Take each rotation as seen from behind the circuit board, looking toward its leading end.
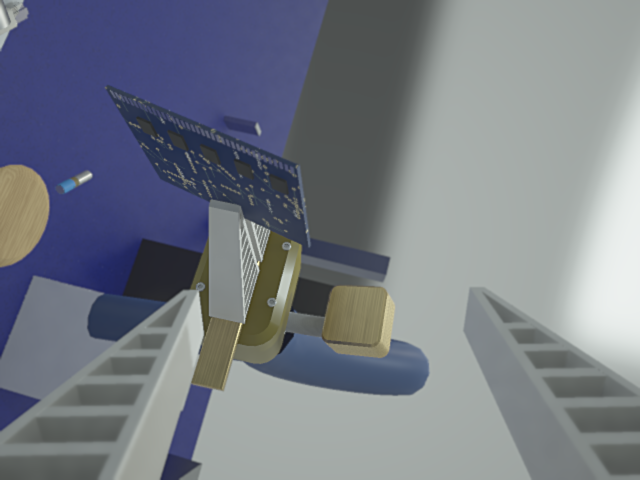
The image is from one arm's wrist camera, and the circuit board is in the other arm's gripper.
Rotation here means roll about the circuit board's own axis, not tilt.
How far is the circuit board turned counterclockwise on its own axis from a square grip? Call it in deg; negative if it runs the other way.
16.3
